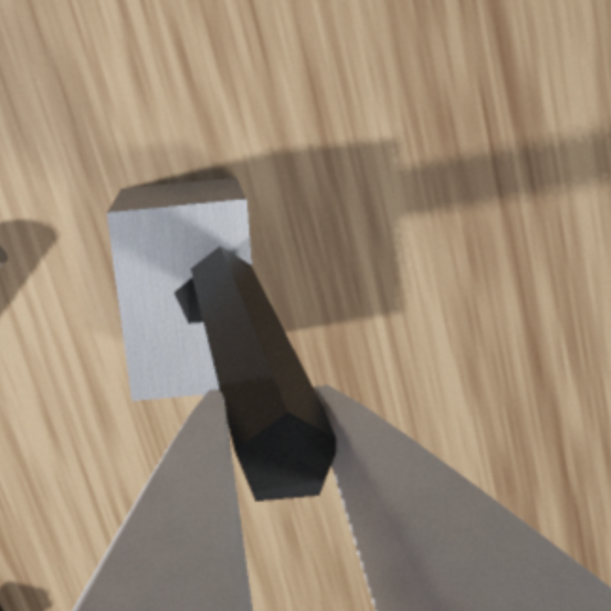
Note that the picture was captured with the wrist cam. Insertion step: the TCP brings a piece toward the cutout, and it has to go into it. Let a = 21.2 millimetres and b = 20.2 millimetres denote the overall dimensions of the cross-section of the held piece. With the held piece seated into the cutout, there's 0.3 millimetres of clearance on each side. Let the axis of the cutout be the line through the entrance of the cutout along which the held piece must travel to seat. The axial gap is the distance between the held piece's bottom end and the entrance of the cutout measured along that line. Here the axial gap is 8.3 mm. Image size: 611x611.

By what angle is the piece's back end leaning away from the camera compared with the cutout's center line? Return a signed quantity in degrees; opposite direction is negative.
3
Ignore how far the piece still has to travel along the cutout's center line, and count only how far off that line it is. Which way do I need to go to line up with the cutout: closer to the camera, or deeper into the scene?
Deeper into the scene.
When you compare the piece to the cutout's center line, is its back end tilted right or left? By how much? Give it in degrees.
5° right
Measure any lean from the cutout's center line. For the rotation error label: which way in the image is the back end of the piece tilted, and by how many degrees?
Right, 5°
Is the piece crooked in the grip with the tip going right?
No
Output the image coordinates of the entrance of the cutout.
(204, 298)
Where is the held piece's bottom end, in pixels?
(221, 275)
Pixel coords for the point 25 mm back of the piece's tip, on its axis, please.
(231, 305)
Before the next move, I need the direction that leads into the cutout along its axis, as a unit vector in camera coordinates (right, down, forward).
[0.01, -0.23, 0.97]
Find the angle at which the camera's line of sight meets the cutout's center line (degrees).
21
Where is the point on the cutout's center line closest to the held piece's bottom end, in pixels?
(204, 307)
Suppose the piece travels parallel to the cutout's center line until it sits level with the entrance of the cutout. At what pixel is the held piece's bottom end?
(219, 268)
